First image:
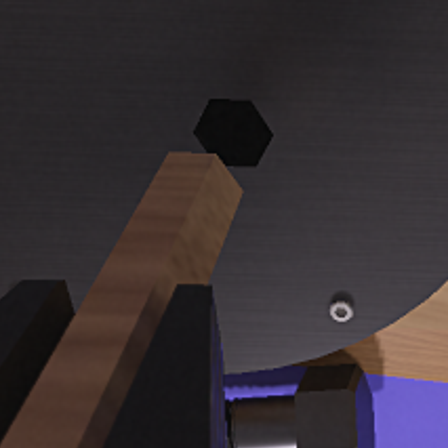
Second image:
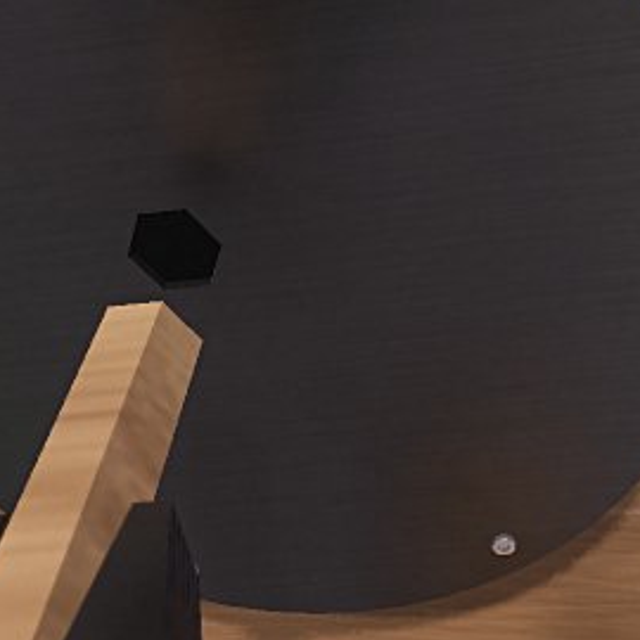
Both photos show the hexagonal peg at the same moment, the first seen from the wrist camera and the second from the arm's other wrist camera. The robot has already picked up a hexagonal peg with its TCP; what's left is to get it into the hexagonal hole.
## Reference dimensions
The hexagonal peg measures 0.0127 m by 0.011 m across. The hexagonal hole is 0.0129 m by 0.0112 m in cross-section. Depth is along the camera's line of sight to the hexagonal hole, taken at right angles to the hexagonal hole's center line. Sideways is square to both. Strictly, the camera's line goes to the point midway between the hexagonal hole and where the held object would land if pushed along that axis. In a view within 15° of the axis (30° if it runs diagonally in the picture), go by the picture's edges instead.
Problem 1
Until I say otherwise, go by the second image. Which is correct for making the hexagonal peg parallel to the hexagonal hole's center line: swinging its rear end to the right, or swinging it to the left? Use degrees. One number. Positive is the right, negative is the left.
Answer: 2

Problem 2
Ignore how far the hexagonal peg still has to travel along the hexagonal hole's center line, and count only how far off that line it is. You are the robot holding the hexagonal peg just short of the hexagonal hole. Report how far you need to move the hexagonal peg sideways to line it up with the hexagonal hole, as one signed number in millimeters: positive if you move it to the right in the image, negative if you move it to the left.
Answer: -0.6 mm

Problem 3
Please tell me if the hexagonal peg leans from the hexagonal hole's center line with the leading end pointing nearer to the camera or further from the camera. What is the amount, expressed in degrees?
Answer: further, 3°

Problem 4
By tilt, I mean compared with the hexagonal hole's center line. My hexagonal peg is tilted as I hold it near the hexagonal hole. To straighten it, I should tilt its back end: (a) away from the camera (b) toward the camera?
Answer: a
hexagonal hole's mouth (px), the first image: (233, 133)
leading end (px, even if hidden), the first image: (198, 187)
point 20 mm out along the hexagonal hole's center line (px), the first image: (206, 183)
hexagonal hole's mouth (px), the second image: (174, 250)
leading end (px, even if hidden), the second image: (151, 343)
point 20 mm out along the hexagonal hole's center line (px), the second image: (146, 337)
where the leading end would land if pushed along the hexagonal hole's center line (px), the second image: (180, 250)
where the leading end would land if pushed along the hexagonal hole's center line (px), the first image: (228, 133)

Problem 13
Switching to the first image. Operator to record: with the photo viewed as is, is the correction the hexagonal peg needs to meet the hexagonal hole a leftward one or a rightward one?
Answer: Rightward
